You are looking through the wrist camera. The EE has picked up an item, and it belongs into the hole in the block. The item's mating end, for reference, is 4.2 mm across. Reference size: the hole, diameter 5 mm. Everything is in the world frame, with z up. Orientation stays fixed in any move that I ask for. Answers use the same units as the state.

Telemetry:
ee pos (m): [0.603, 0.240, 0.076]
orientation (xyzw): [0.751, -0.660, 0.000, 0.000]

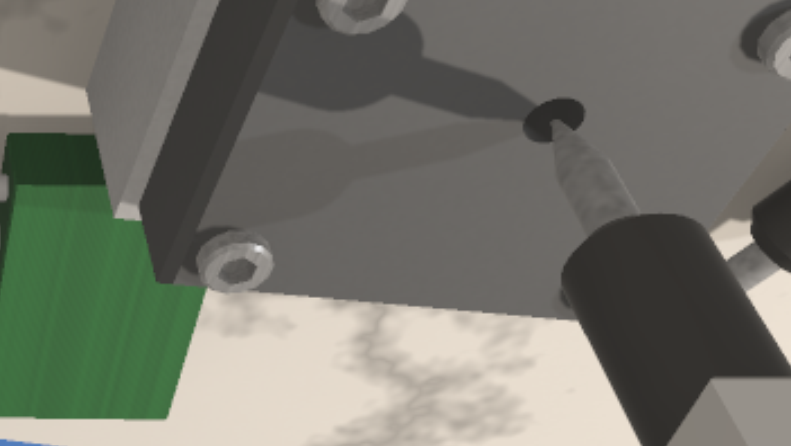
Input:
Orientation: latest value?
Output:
[0.751, -0.660, 0.000, 0.000]
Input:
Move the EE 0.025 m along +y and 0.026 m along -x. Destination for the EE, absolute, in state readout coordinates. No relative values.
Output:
[0.577, 0.265, 0.076]
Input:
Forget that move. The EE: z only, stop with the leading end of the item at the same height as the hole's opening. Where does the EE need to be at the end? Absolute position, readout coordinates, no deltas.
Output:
[0.603, 0.240, 0.076]
